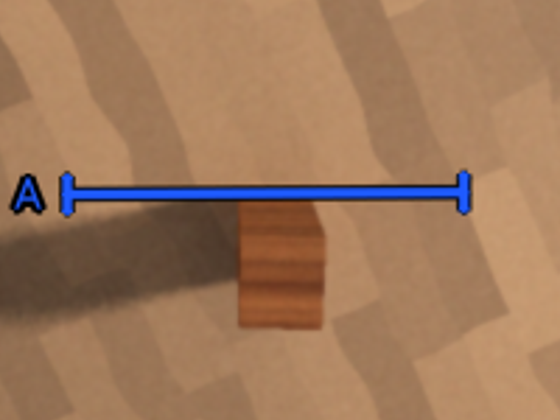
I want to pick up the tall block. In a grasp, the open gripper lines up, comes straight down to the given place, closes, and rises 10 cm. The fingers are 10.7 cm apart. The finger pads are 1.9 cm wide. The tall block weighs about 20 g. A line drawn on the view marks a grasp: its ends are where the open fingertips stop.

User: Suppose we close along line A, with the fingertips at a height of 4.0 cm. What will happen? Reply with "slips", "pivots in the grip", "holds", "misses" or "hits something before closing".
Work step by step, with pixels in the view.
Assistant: Open fingertips: (67, 194) and (463, 192)
Way in: clear.
The fingers overlap it by 2.2 cm from their tips.
Width at the pads: 2.1 cm
Once gripped, the pads press on it head-on.
Weight: about 20 g
Center of mass: (276, 252), 1.2 cm horizontally from the middle of where it's gripped
The pads can hold that.
Answer: holds
